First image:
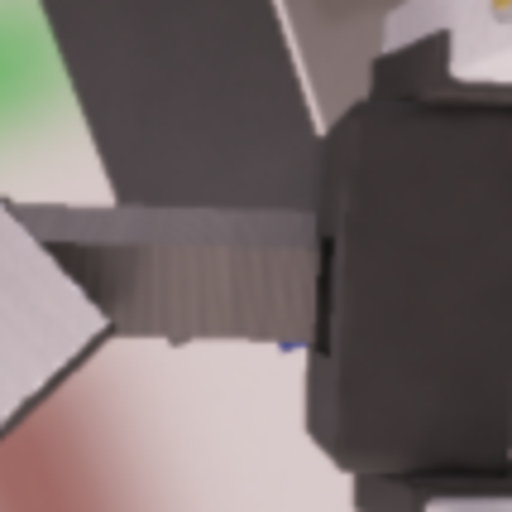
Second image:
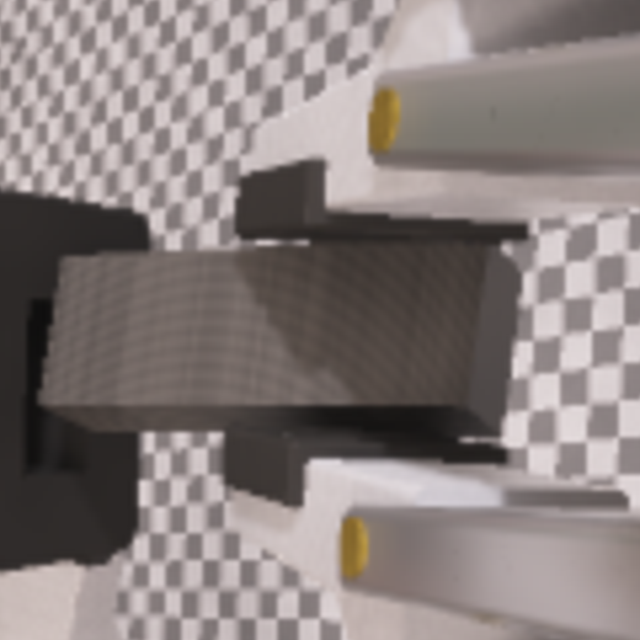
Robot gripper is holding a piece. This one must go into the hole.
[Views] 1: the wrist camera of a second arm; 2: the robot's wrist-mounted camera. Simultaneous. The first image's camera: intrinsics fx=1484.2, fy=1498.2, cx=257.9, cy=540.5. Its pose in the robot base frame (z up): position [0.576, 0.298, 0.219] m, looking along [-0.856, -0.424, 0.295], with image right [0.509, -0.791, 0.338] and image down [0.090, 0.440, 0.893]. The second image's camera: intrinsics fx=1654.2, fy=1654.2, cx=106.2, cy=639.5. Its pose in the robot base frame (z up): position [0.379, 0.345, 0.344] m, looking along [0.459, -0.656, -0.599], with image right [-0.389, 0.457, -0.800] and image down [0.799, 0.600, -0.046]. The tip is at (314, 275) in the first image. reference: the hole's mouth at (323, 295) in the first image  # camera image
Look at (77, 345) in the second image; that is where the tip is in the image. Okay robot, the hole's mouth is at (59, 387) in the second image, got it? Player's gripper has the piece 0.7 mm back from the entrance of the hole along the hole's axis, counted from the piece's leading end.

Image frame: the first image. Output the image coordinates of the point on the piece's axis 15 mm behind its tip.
(179, 271)

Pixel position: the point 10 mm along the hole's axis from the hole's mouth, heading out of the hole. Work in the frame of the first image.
(231, 292)

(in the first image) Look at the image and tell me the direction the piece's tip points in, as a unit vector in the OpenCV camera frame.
[1.00, 0.03, 0.00]

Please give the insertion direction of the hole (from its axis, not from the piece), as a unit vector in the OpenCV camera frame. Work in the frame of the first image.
[1.00, 0.02, 0.06]

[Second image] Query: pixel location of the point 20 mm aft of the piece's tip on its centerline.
(246, 342)

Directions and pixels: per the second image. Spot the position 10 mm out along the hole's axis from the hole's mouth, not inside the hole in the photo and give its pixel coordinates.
(140, 393)

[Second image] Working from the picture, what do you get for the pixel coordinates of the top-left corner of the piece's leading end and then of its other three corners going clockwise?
(62, 256), (112, 290), (90, 431), (39, 404)

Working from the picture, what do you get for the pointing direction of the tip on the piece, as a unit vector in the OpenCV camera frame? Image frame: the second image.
[-0.85, -0.08, 0.52]

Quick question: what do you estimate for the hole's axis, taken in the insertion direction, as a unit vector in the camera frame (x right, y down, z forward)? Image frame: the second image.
[-0.85, -0.14, 0.51]

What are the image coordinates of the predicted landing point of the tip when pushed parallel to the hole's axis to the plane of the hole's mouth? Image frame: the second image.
(71, 345)

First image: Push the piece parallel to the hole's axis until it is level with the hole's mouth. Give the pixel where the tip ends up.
(320, 276)

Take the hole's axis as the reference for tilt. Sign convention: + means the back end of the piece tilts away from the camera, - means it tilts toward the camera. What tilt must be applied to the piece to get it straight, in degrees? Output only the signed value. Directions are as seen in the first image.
-3

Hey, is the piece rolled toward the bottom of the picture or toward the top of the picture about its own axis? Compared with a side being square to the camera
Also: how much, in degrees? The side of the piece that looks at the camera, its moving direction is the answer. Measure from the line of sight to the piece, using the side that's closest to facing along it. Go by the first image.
17° down

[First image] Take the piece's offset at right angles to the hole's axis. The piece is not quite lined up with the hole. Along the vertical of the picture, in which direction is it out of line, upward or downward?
Upward

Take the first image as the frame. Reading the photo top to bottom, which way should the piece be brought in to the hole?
Toward the bottom

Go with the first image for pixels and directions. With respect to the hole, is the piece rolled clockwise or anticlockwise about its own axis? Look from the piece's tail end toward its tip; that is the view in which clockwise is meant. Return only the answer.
Clockwise

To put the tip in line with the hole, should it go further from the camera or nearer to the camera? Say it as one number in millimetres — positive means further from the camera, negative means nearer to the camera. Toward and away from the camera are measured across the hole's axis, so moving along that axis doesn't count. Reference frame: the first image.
-4.4

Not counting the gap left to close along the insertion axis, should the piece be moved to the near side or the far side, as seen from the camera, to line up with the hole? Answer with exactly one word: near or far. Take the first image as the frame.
near

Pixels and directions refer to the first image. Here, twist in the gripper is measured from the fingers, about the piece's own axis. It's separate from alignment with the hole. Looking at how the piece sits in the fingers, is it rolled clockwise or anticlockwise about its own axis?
Clockwise

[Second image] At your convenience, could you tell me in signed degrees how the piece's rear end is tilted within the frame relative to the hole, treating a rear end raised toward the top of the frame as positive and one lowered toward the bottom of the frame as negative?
+3°
